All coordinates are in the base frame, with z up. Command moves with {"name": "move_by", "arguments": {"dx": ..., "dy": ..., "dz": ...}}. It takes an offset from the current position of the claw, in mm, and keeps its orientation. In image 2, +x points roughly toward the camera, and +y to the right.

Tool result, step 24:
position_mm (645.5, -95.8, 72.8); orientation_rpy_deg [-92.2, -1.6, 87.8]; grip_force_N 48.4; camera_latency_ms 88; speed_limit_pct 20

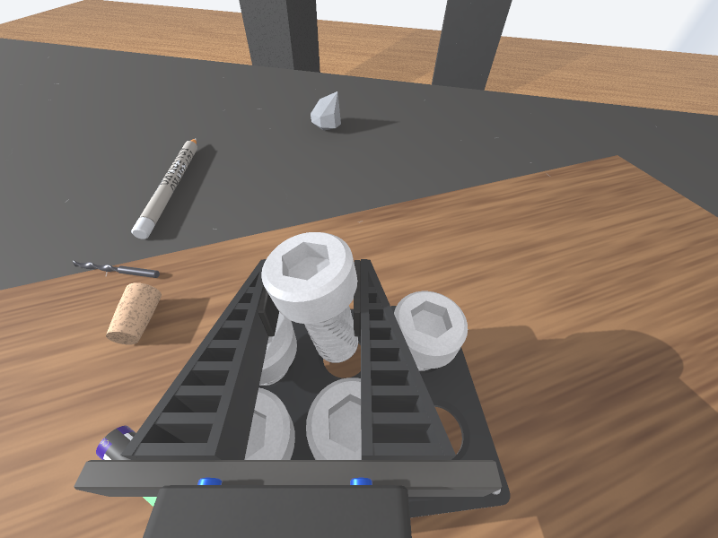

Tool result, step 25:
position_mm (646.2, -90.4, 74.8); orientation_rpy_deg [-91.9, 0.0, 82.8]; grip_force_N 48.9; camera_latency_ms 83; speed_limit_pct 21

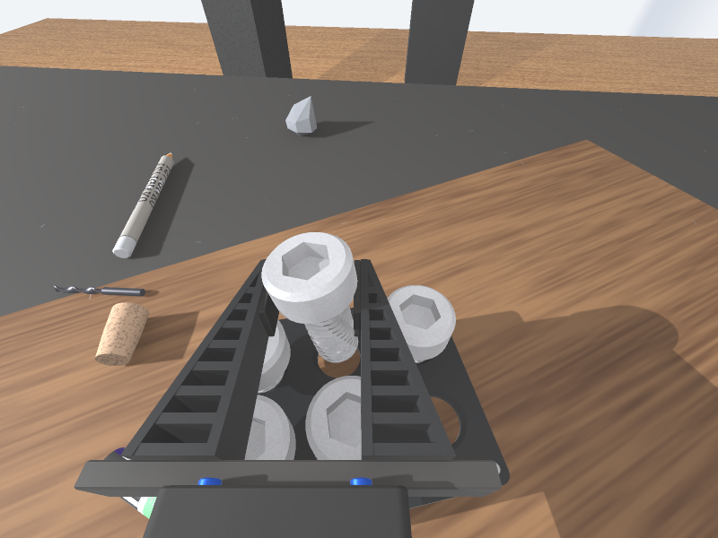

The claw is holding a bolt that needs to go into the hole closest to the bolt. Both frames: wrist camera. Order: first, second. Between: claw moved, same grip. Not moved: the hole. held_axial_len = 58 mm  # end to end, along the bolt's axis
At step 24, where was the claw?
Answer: (645.5, -95.8, 72.8)
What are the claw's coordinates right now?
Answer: (646.2, -90.4, 74.8)
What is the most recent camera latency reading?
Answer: 83 ms
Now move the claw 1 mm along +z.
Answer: {"name": "move_by", "arguments": {"dx": 0.0, "dy": 0.0, "dz": 1.0}}
